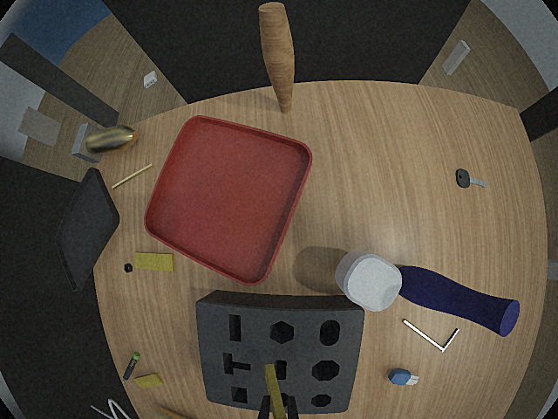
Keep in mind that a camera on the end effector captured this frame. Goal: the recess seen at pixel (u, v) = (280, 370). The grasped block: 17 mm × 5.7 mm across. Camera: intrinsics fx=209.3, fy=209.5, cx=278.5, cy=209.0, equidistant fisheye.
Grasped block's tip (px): [268, 369]
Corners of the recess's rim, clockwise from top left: [274, 359], [286, 360], [286, 380], [274, 379]
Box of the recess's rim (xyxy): [274, 359, 286, 380]
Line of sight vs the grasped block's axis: 60 degrees
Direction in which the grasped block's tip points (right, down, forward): [-0.19, -0.28, 0.94]
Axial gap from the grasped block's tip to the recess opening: 16.3 mm
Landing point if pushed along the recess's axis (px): [272, 357]
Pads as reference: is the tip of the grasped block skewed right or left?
Left
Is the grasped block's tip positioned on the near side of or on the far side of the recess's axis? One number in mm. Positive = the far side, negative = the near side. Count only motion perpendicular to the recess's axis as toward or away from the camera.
-10.9
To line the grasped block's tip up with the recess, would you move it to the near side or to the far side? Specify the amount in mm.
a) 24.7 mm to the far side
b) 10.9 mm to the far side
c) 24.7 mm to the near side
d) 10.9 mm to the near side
b
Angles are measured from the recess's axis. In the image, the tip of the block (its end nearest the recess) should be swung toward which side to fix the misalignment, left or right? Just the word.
right
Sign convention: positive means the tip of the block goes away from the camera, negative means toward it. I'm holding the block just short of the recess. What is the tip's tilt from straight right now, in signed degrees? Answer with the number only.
-22
